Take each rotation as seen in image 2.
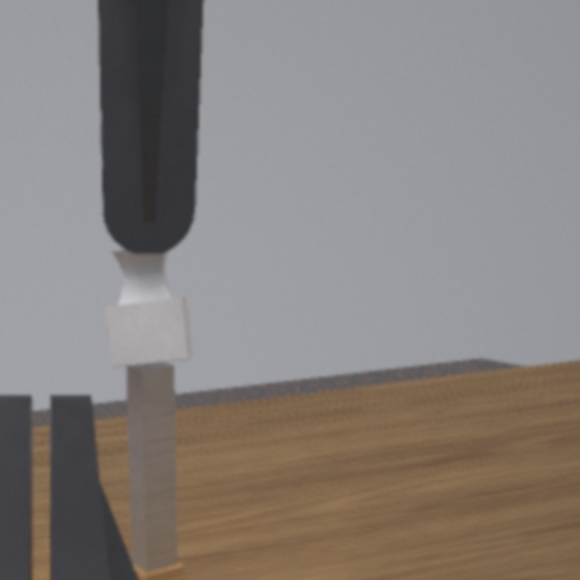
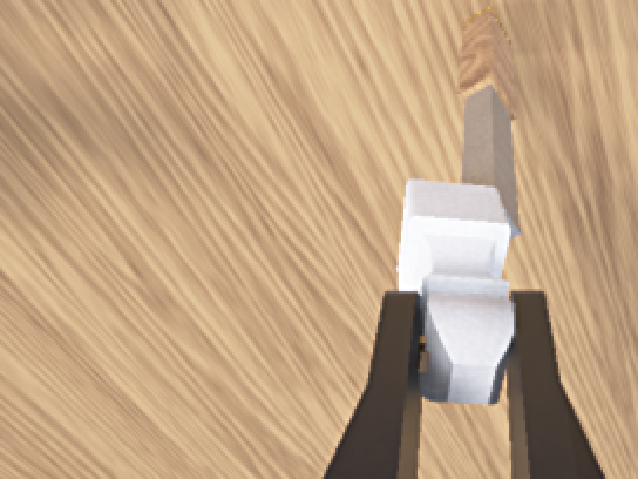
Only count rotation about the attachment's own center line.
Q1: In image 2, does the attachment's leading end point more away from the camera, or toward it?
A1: away
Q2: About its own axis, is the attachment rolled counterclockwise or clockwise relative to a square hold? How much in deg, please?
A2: 8° clockwise
